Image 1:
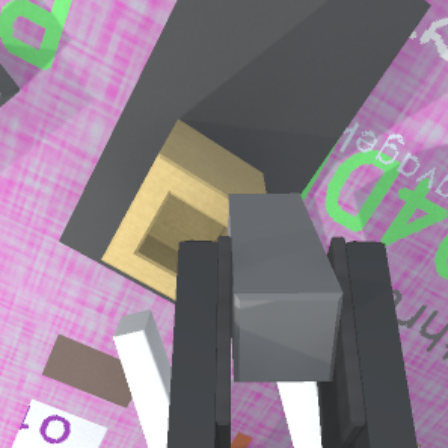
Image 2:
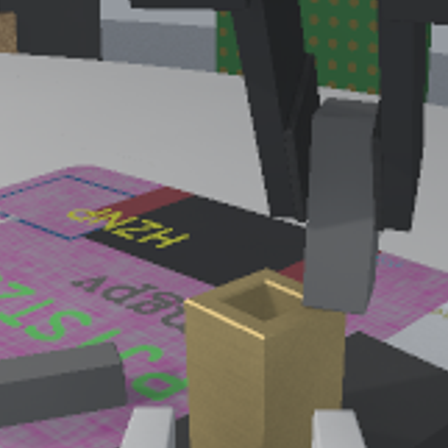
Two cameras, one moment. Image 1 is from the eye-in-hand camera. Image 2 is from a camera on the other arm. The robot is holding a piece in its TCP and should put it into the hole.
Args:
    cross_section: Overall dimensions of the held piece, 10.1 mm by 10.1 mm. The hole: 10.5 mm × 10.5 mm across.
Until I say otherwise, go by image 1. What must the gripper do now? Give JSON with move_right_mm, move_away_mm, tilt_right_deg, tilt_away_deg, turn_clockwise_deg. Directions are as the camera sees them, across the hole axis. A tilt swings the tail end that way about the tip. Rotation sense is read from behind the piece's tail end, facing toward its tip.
{"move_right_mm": -11.4, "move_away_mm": 3.4, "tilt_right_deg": -2, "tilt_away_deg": -1, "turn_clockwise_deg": 32}
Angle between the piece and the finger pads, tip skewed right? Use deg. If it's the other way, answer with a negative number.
-1
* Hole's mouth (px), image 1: (184, 242)
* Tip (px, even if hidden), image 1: (262, 226)
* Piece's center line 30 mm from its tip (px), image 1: (284, 332)
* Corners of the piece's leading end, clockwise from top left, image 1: (231, 195), (295, 195), (291, 255), (231, 255)
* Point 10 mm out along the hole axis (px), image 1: (178, 269)
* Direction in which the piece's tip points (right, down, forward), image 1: [-0.02, -0.51, 0.86]
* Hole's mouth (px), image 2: (265, 299)
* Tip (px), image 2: (338, 298)
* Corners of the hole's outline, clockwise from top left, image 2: (219, 299), (266, 280), (311, 300), (264, 320)
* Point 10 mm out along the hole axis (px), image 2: (265, 242)
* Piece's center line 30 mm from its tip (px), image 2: (352, 119)
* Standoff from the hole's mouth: 0.000 m
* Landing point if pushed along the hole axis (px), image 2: (338, 300)
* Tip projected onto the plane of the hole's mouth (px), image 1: (262, 225)
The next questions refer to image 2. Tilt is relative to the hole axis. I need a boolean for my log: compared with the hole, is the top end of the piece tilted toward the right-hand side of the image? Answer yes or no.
yes
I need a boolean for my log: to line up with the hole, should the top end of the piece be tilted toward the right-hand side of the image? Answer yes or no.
no
